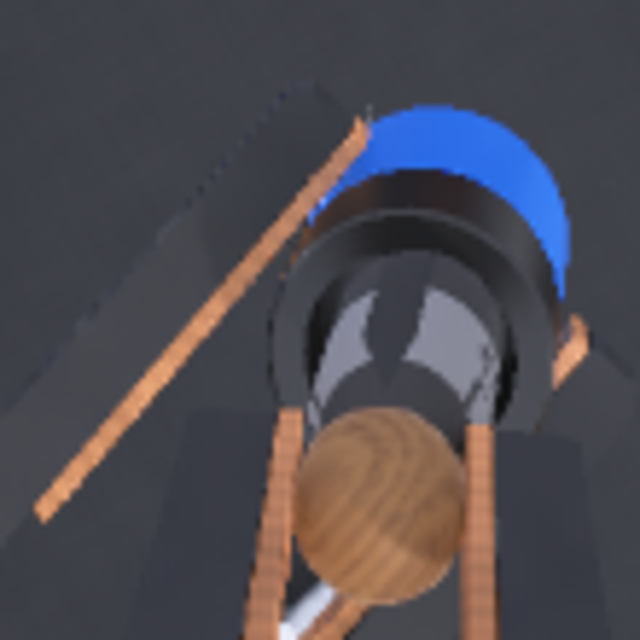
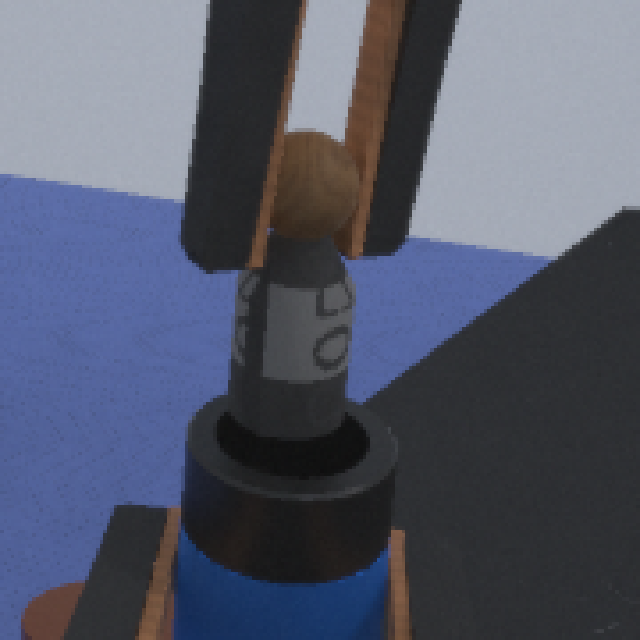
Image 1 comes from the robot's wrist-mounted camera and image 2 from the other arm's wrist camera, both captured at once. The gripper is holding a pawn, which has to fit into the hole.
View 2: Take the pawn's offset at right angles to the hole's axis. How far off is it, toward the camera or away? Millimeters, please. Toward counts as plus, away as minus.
-2.5 mm
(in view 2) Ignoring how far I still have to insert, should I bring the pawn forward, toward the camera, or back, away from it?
I should bring it forward.
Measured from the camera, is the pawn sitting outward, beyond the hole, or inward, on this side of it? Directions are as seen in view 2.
Outward
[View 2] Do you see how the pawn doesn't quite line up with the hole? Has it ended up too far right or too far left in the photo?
It's ended up too far left.
